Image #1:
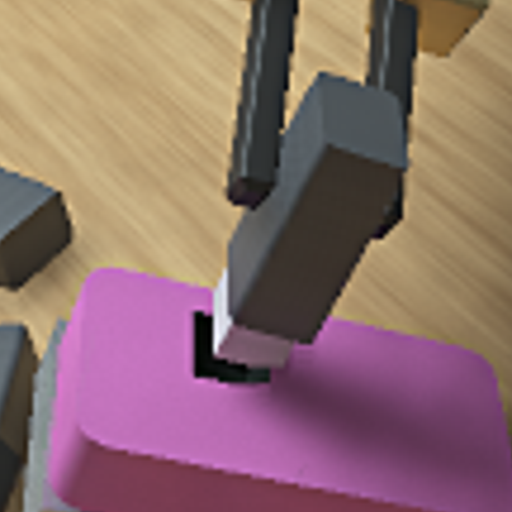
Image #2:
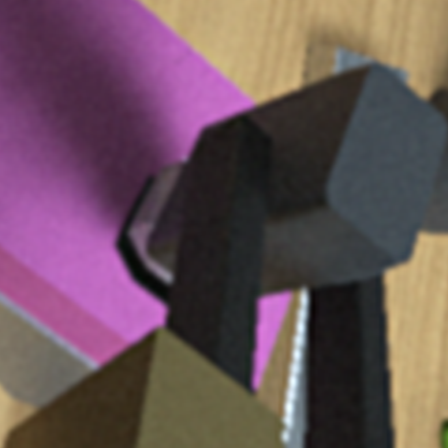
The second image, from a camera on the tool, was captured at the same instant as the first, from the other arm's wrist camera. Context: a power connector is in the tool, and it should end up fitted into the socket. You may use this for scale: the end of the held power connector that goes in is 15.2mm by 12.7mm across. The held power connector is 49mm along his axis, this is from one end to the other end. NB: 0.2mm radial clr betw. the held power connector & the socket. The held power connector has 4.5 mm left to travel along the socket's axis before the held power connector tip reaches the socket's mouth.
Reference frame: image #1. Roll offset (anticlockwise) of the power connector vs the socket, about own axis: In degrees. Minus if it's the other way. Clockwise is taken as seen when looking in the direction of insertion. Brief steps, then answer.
Across its tip, its midline runs from (212,326) to (281,344)
Matched to the socket, that would run from (212,326) to (281,344)
So it's rolled about 0°
=> 0
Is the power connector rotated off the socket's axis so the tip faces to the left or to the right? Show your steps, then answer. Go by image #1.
Tip at (247,335)
30 mm back along its center line: (316,205)
If it were straight, that would be at (307,202)
The difference has a component of 9.4 px to the right
At about 6.14 px/mm, that's 9.4 / 6.14 = 1.5 mm
Its back end leans asin(1.5 / 30) = 3° that way, so its tip points to the left
=> Left
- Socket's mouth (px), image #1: (230,350)
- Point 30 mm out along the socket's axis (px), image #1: (289,219)
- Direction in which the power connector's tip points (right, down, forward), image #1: [-0.44, 0.76, 0.48]
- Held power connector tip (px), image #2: (175,223)
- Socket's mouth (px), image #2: (163,235)
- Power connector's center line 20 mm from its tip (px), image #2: (253,200)
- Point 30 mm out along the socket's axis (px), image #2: (289,208)
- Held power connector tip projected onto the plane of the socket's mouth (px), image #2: (158,227)
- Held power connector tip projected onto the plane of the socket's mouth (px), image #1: (238,354)
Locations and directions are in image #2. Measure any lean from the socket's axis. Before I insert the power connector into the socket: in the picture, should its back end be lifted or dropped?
Dropped
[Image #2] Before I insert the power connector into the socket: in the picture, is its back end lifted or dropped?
Lifted
